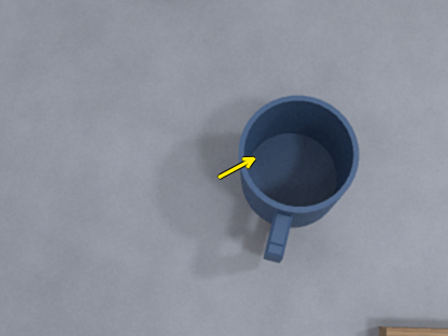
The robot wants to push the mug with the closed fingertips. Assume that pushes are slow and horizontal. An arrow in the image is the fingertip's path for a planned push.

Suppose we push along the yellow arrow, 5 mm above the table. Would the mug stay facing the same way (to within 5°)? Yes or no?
No
